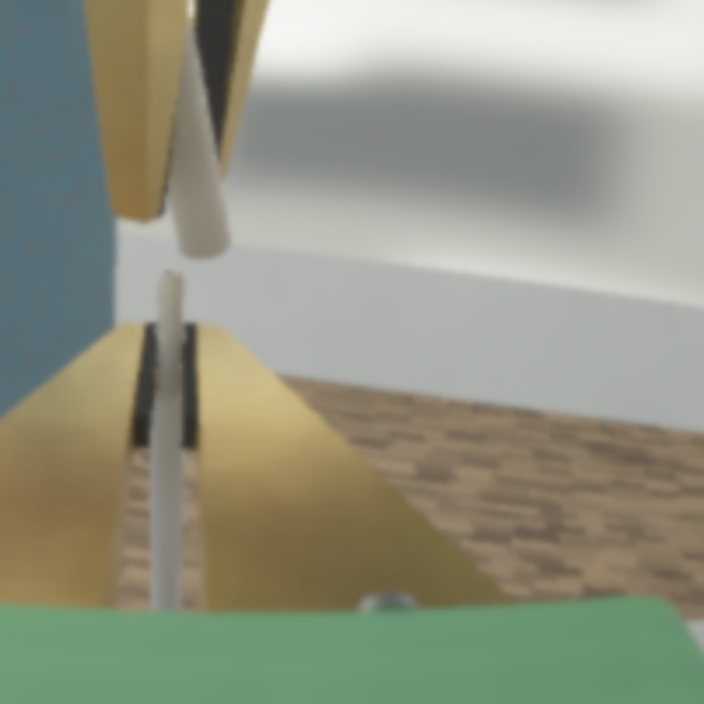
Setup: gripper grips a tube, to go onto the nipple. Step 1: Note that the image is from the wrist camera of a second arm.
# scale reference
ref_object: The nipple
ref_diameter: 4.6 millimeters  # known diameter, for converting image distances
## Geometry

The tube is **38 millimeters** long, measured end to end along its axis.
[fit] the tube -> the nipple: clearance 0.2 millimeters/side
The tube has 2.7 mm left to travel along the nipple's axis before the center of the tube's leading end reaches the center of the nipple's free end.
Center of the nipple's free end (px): x=171, y=271
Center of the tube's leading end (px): x=205, y=245
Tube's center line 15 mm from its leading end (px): x=189, y=165
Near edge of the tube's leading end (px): x=207, y=260
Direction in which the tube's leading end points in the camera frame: [0.19, 0.74, 0.64]
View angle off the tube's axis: 56°
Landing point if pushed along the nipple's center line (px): x=204, y=261
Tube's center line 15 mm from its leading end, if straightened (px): x=208, y=155

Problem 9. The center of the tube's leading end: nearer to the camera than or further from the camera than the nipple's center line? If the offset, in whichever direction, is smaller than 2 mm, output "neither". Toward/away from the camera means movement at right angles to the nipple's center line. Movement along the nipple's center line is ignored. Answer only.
Further

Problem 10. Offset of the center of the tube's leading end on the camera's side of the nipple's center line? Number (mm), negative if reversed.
-5.6

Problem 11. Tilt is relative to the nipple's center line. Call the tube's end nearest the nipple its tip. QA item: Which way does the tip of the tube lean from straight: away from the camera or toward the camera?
The tip leans 16° away from the camera.

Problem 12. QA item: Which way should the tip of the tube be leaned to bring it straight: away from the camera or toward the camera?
The tip should be leaned 16° toward the camera.

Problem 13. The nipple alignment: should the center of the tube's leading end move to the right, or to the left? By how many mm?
5.4 mm left

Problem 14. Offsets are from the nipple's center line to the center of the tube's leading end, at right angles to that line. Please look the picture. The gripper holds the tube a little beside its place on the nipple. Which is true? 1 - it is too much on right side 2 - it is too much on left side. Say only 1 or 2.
1

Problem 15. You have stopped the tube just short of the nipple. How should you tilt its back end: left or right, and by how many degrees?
Right, 11°
